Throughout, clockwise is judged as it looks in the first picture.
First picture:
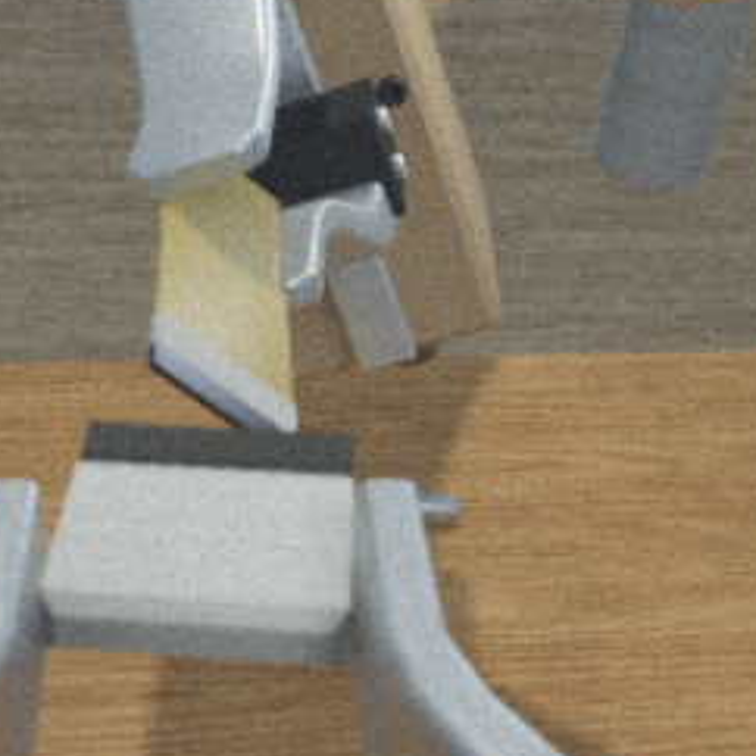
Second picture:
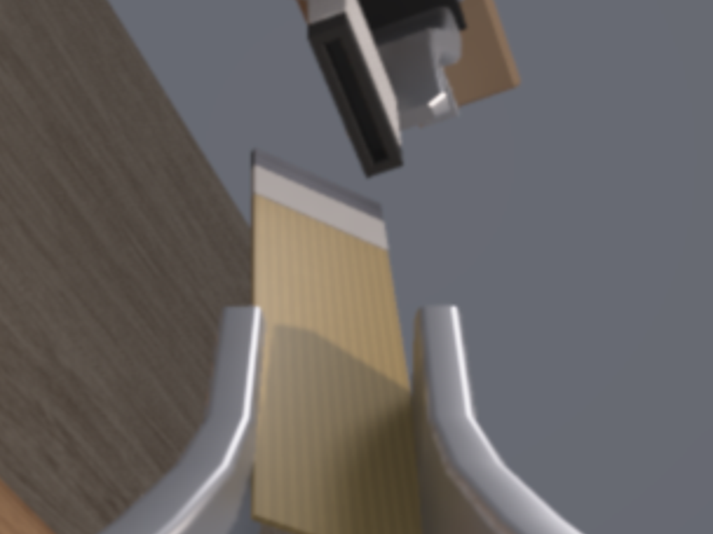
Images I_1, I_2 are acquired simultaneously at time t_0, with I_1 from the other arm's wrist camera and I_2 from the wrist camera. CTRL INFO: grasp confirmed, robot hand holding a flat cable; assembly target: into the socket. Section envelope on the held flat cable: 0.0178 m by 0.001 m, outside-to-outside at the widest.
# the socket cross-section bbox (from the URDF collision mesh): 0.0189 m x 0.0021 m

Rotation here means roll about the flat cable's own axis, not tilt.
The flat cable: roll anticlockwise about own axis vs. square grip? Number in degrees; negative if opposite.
+30

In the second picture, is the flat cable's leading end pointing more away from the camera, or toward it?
Away

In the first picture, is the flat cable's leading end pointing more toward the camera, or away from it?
Toward
